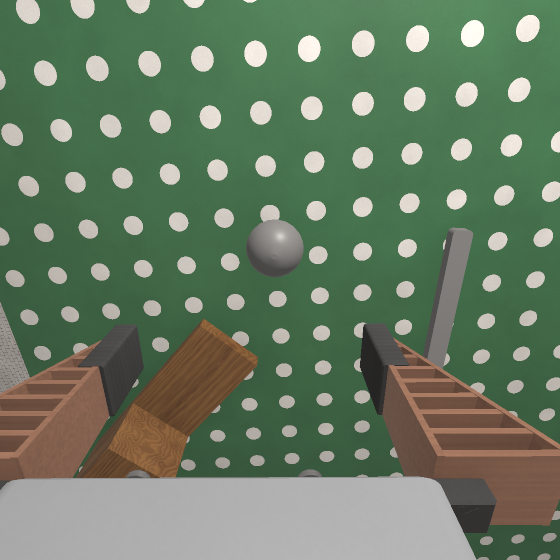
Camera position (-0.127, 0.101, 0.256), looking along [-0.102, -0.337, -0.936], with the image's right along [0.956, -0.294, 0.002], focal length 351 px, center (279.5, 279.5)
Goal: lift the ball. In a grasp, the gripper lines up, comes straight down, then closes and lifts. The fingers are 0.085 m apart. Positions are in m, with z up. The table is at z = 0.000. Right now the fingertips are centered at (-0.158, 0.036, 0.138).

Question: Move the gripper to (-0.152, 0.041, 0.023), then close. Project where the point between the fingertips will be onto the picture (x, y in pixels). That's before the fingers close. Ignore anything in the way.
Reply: (269, 248)

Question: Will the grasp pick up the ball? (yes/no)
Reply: yes
